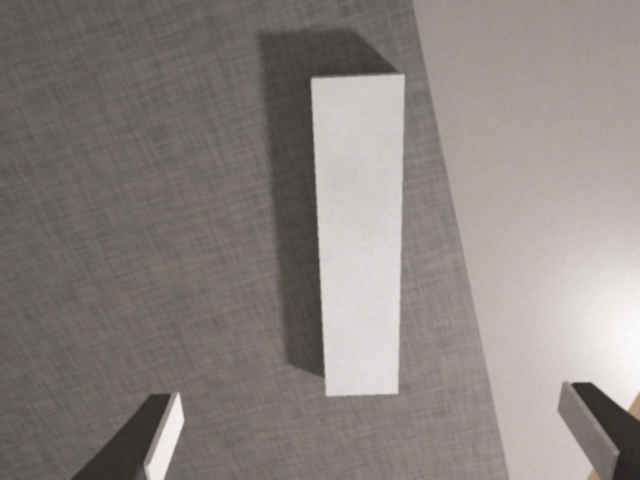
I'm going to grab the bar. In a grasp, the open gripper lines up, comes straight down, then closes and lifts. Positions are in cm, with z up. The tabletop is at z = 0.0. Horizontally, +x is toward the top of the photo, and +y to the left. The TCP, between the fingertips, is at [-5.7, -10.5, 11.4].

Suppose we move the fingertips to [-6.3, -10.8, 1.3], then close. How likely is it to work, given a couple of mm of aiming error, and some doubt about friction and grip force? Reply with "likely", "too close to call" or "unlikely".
too close to call

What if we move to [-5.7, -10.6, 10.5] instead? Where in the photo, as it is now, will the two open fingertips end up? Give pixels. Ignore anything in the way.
[193, 385] and [549, 375]

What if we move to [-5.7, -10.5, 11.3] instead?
[182, 404] and [558, 393]

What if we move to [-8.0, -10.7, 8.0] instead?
[218, 391] and [507, 383]

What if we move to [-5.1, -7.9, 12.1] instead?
[64, 405] and [468, 394]

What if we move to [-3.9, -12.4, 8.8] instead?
[262, 296] and [598, 286]

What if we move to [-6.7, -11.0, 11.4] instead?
[205, 436] and [572, 426]
